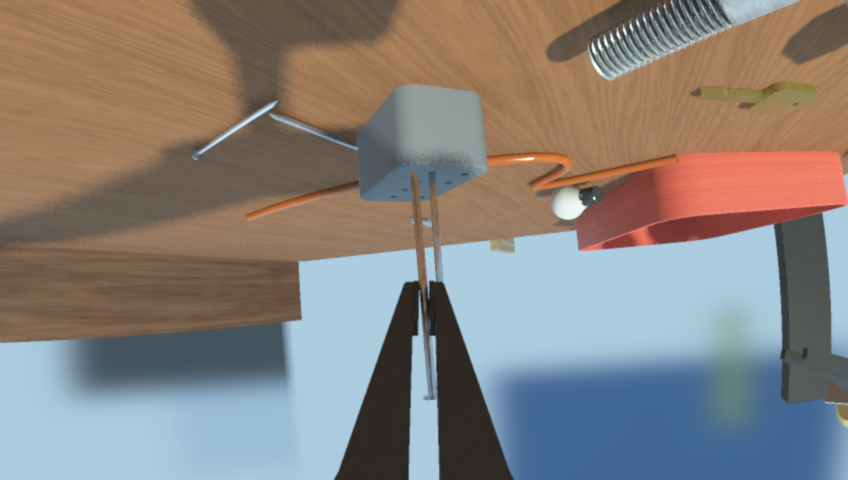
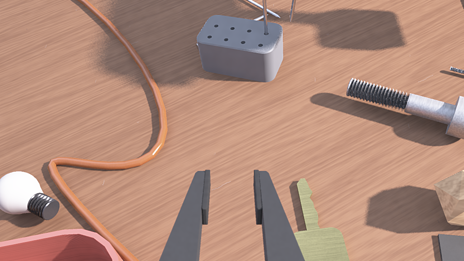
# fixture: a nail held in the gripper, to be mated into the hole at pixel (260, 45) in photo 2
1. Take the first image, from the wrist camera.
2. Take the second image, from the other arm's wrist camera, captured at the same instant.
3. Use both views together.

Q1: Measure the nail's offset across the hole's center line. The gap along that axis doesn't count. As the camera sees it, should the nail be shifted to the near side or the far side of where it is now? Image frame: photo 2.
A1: the near side
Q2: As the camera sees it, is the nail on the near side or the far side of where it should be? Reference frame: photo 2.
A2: the far side
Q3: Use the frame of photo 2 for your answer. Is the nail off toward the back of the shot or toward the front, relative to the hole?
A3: Toward the back
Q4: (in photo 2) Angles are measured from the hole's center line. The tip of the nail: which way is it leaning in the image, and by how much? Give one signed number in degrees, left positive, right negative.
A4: 8°
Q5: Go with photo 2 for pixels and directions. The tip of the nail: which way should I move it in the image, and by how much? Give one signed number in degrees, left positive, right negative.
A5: -8°
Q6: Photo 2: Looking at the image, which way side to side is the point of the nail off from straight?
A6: Left
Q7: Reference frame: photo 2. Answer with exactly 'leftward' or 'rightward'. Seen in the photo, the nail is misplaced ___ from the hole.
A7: rightward
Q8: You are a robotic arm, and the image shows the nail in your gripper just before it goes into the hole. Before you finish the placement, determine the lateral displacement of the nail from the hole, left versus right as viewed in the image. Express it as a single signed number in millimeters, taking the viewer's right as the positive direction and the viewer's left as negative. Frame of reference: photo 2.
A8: +20.0 mm
